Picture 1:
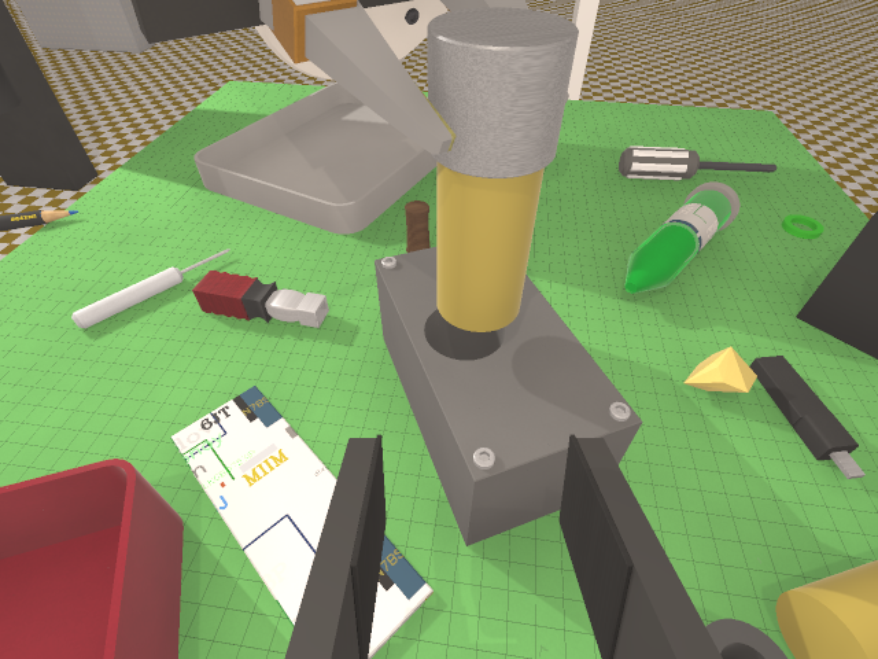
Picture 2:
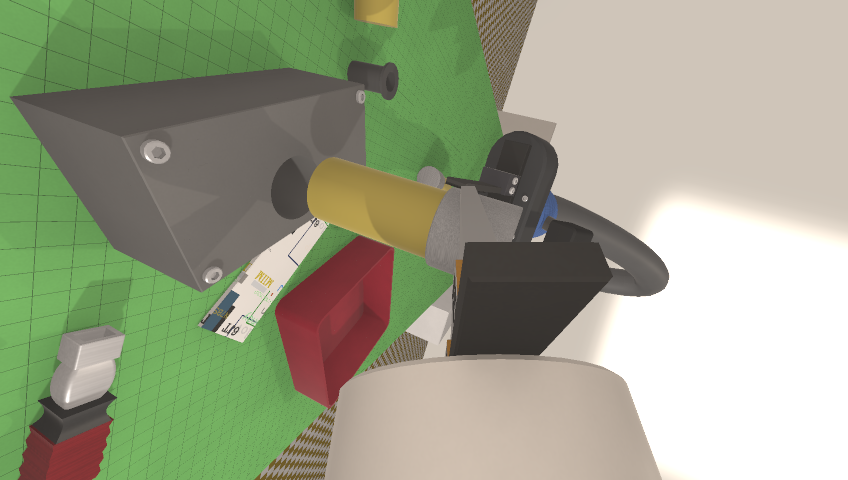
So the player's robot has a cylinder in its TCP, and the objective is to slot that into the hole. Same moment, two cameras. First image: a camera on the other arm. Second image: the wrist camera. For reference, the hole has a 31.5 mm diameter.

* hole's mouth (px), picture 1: [464, 329]
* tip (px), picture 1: [478, 302]
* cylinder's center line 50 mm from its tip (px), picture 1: [489, 172]
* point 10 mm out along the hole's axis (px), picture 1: [465, 310]
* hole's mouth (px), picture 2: [298, 188]
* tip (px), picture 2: [329, 189]
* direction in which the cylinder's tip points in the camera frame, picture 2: [-0.91, -0.32, 0.25]
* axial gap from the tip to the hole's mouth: 16.3 mm
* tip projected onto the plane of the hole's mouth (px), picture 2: [301, 179]
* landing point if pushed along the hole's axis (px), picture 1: [475, 333]

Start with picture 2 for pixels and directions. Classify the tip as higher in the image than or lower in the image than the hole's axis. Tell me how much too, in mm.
higher, 4.5 mm

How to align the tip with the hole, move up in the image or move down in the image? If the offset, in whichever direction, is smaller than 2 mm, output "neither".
down
